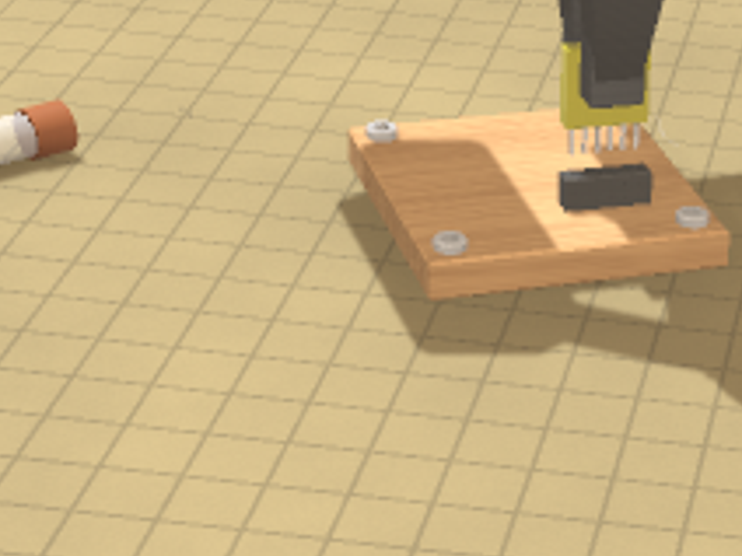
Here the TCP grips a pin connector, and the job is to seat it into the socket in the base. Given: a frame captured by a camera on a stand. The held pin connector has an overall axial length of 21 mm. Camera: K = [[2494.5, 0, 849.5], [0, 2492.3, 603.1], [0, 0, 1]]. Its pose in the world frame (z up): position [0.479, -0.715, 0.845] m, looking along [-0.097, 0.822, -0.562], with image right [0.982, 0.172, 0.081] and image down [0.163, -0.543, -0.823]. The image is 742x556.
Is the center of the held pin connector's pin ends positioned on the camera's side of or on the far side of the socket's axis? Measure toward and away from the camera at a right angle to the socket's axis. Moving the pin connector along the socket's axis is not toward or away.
Far side
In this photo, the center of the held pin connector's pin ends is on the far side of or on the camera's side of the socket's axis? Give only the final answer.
Far side
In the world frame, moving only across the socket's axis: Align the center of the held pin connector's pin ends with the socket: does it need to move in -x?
No
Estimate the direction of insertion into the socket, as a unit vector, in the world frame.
[0.00, 0.00, -1.00]
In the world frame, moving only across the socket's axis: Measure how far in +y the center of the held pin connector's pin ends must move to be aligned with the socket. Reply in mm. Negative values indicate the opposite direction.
-4.6
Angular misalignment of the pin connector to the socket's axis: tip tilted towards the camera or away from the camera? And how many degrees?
0°
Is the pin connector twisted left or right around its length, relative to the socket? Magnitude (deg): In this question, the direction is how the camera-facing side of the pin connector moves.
0°
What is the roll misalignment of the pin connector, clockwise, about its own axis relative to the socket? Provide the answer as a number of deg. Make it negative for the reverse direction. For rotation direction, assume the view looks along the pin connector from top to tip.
0
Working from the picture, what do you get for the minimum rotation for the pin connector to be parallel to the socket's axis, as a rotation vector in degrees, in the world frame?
[0, 0, 0]
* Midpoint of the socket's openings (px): [605, 170]
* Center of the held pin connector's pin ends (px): [603, 150]
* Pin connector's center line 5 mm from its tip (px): [604, 126]
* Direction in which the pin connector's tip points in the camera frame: [-0.08, 0.82, 0.56]
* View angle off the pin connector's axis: 66°
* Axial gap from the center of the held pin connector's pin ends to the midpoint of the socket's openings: 1.8 mm
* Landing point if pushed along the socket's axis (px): [603, 159]
